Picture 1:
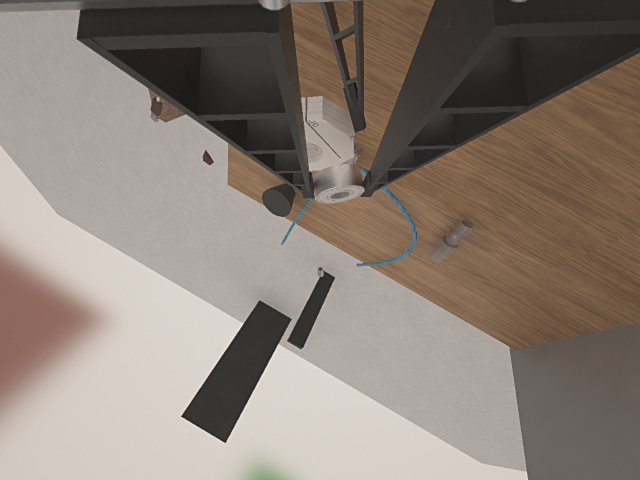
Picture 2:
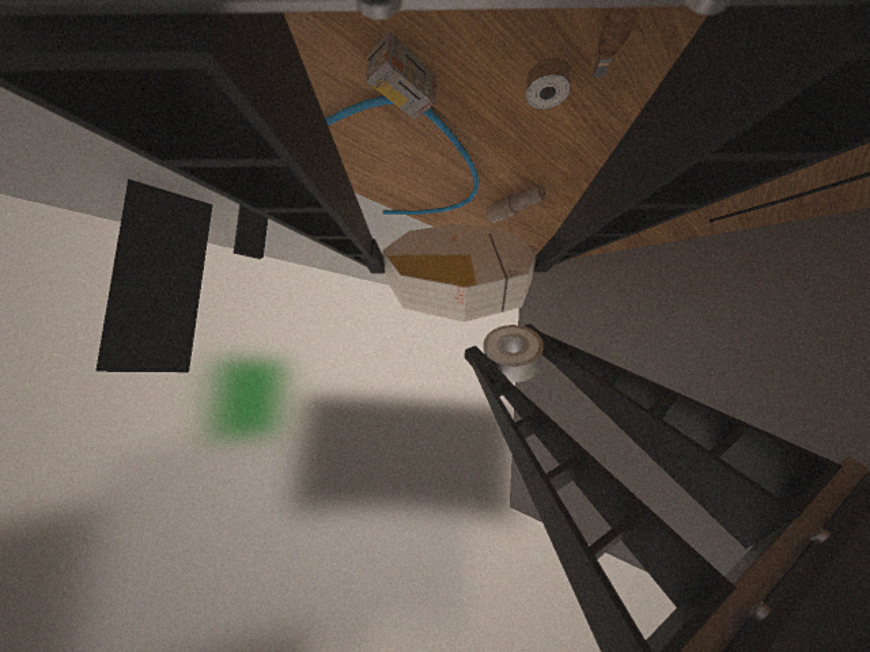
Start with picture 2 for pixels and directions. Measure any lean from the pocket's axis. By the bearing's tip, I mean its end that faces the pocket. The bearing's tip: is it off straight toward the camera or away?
Toward, by 6°.
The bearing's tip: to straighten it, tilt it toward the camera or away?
Away, by 6°.
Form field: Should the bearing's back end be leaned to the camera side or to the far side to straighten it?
The back end should be leaned 6° to the camera side.
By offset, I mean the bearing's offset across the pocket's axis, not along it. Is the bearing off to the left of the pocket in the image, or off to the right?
It's off to the right.
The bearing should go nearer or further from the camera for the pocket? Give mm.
Further, 8 mm.
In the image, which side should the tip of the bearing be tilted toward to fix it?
Right
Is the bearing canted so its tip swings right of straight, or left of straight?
Left
